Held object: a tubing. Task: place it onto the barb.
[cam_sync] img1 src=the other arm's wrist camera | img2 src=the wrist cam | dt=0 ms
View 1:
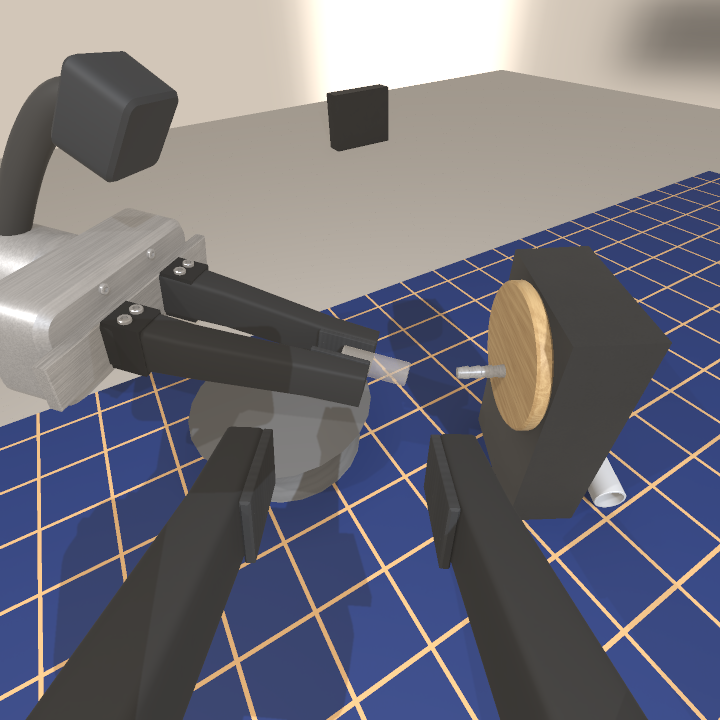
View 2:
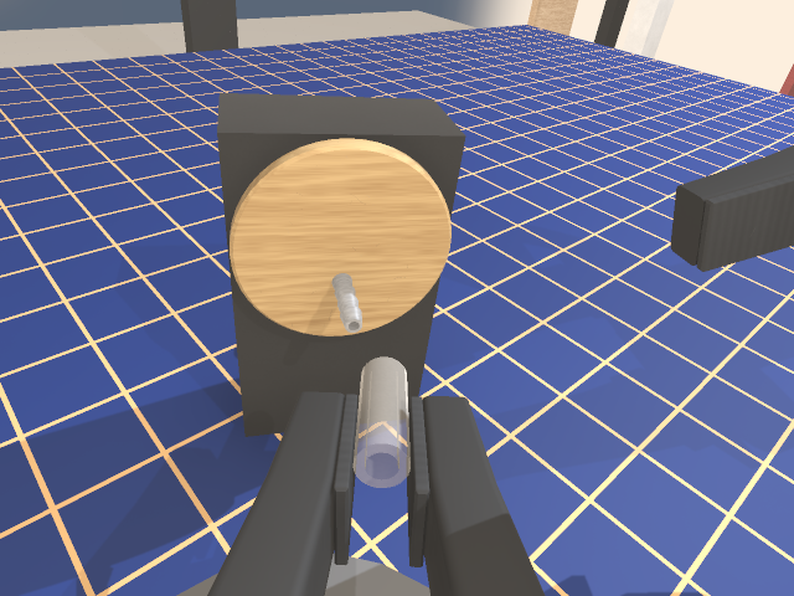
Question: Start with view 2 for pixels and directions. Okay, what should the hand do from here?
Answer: Swing the tubing's rear end 10° right and 14° to the far side, pivoting on its leading end. Move the tubing 4.0 mm left and 2.5 mm to the far side. Then slide it straight on.
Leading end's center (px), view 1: x=407, y=374
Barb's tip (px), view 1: x=457, y=372
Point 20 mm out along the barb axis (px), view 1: x=414, y=374
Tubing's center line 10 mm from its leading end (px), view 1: x=386, y=368
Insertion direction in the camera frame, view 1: [1.00, -0.04, -0.02]
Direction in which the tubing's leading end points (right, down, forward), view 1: [0.96, 0.26, -0.07]
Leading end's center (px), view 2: x=384, y=375
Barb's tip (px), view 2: x=353, y=326
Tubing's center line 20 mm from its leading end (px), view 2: x=382, y=429
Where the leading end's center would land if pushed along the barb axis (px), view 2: x=366, y=315
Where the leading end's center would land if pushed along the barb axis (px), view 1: x=459, y=372
